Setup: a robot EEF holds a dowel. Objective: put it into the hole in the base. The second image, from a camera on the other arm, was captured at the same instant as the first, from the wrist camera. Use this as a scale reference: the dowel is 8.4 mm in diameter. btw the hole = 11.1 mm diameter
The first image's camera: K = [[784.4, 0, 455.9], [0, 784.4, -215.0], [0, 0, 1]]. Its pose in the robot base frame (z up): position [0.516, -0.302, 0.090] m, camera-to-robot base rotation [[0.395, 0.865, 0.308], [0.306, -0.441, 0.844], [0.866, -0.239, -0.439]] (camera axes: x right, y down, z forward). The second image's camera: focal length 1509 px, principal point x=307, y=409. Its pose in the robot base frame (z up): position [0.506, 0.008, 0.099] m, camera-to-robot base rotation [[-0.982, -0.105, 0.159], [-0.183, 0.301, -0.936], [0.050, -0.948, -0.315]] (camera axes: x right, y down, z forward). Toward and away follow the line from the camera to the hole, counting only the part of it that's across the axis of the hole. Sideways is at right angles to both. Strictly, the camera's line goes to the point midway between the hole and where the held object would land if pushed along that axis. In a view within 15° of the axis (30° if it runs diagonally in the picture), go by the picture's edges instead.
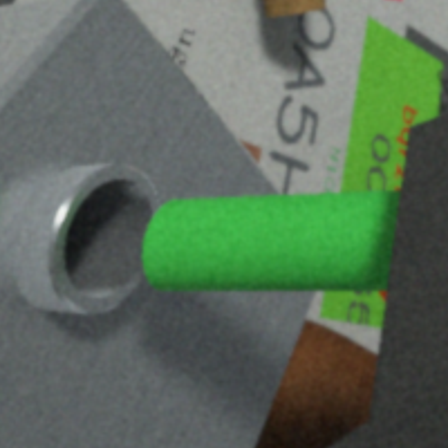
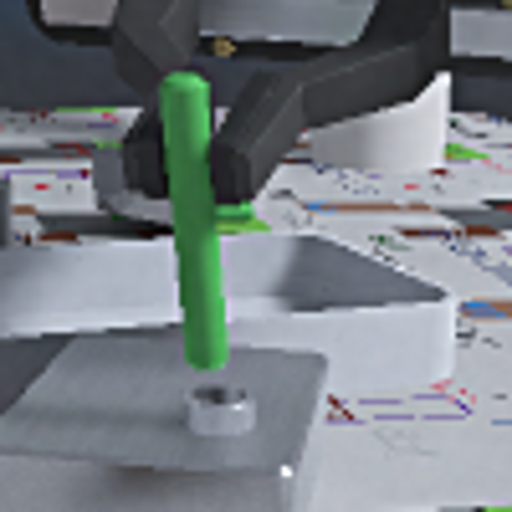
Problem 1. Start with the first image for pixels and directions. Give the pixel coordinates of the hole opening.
x=110, y=236
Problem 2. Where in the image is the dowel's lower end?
x=159, y=244
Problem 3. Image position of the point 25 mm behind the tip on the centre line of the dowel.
x=369, y=239
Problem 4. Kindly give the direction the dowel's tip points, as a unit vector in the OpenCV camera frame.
[-0.92, 0.20, 0.32]
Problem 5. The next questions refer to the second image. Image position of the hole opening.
x=217, y=394
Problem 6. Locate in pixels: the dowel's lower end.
x=208, y=366
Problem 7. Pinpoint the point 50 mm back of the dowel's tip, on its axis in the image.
x=184, y=107
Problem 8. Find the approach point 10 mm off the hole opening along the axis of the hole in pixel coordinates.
x=219, y=344
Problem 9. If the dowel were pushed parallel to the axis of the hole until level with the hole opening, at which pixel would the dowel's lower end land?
x=207, y=394
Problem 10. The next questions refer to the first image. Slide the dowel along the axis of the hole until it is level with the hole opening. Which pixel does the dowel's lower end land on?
x=124, y=243
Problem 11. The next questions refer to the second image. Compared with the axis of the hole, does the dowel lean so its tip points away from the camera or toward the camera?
away
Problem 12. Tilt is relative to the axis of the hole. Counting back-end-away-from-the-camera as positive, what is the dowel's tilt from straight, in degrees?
-5 degrees
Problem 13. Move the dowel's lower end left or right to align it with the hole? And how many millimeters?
right, 2 mm
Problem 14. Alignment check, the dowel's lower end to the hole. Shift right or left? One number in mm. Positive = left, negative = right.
-2
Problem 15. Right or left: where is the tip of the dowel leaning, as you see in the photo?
right
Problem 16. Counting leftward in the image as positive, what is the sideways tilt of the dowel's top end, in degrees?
6°
